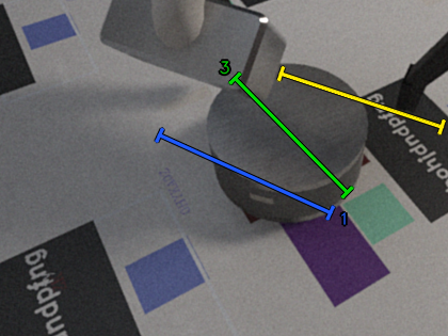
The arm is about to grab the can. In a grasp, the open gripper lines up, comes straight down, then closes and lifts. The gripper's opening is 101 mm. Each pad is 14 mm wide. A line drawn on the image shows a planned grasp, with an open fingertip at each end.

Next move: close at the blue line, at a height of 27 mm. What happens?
A finger catches its edge, and pushes it aside.
